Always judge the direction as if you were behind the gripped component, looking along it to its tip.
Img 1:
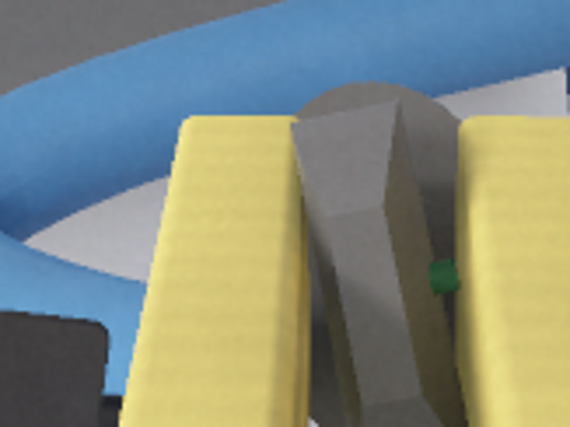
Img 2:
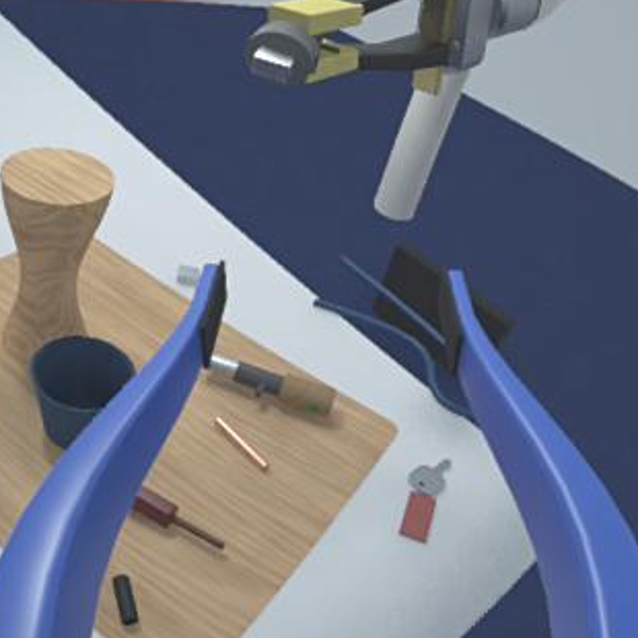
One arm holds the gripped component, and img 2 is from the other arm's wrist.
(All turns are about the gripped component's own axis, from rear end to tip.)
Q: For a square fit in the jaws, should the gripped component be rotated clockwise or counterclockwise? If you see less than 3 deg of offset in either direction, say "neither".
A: Clockwise
